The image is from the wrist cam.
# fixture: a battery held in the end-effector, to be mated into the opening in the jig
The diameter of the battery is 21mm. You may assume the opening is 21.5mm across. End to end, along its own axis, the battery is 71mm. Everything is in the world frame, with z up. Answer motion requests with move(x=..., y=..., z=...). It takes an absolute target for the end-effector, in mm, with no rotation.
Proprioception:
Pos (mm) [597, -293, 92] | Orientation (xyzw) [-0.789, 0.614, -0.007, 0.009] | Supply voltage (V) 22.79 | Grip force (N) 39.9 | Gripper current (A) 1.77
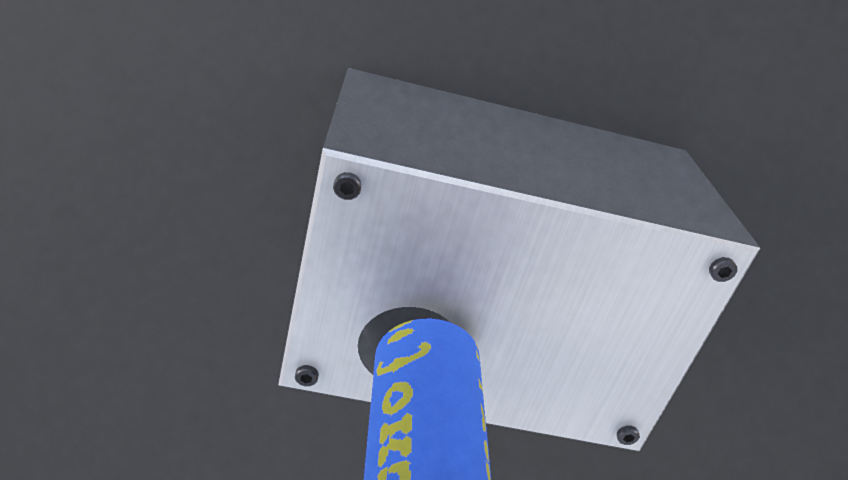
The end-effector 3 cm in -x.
move(x=567, y=-293, z=92)
